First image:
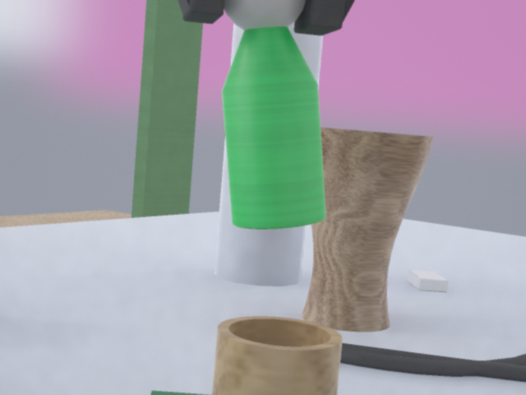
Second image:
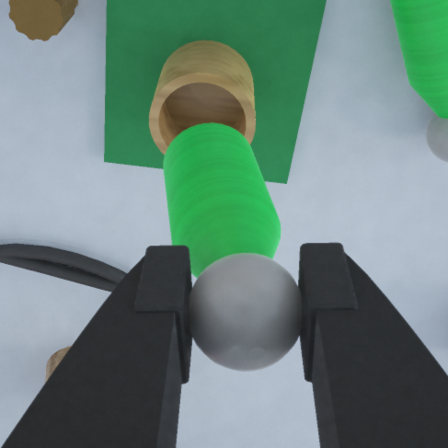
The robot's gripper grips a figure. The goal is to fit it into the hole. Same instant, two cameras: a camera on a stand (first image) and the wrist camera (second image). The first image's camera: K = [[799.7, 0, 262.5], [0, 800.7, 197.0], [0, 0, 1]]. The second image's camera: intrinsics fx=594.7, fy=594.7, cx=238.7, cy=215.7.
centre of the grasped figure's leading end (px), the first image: (279, 221)
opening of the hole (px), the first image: (279, 331)
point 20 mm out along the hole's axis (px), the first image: (285, 262)
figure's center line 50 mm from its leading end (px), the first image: (266, 38)
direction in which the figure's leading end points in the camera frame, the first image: [0.07, 0.99, 0.13]
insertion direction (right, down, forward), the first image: [-0.08, 0.99, 0.09]
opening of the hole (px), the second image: (202, 124)
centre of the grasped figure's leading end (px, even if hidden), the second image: (208, 164)
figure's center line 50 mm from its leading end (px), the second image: (235, 272)
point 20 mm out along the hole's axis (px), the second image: (199, 152)
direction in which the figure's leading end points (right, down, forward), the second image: [-0.16, -0.54, 0.82]
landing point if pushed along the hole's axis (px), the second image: (212, 117)
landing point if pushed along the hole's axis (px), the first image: (269, 333)

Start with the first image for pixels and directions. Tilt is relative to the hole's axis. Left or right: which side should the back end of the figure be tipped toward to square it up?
Right

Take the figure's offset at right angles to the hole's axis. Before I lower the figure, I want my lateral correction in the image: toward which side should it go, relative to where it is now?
The right.

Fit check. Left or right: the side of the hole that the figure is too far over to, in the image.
Left

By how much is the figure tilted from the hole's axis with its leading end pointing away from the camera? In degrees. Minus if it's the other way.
2.5

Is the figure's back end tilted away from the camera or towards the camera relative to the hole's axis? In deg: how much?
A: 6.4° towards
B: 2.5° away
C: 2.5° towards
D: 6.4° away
C

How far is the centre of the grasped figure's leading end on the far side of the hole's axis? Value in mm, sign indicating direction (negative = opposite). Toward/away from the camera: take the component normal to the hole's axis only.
-3.2

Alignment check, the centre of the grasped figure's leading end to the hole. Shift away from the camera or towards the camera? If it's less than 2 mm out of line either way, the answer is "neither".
away

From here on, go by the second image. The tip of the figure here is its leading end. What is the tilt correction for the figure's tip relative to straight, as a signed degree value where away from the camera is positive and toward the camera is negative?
-1.7°

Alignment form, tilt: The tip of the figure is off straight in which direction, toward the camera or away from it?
The tip is off straight by 1.7° away from the camera.

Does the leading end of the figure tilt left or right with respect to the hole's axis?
left

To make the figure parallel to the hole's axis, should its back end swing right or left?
left
